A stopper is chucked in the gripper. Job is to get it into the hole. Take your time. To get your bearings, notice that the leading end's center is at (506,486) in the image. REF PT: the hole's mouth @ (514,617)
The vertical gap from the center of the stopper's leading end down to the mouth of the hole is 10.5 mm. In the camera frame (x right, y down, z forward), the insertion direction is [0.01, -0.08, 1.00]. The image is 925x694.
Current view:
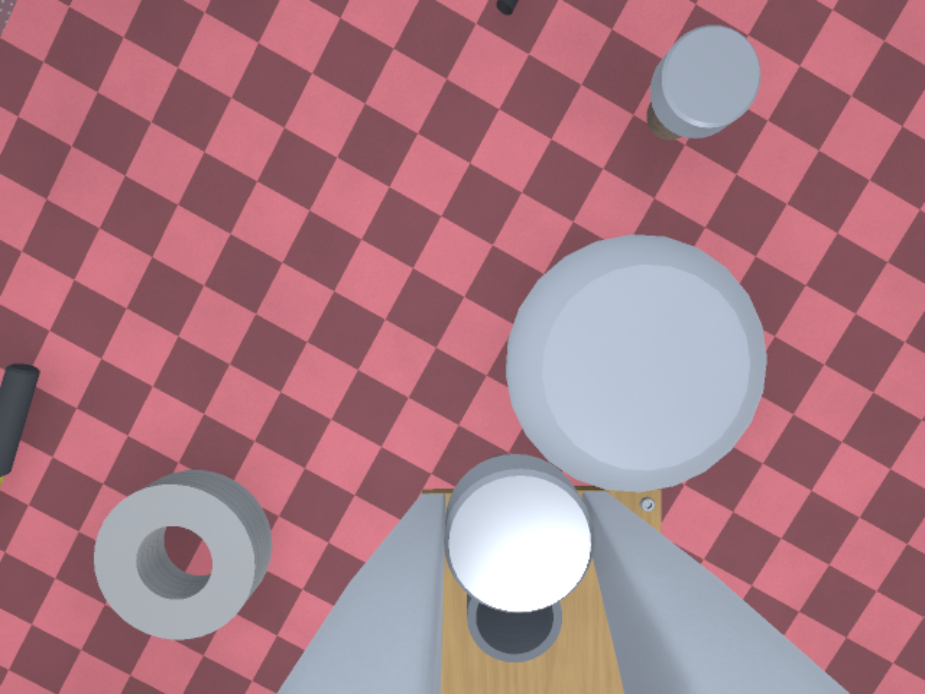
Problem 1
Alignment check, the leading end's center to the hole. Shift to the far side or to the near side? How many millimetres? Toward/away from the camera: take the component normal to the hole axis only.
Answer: far side, 41.8 mm
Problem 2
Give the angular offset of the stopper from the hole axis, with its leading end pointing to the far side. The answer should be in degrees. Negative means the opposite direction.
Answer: -1
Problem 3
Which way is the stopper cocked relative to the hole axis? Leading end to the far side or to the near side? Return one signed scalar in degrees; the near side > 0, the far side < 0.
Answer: 1
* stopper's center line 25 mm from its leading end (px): (517,534)
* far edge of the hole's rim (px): (521,653)
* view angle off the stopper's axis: 22 degrees
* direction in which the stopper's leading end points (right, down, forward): [0.00, -0.10, 1.00]
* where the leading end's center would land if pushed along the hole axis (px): (503,472)
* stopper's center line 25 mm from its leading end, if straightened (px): (517,531)
